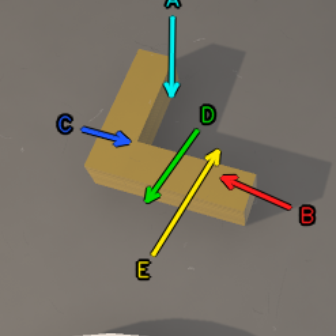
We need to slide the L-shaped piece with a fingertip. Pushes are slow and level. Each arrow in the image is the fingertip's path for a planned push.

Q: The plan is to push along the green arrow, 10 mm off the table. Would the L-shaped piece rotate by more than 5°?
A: Yes
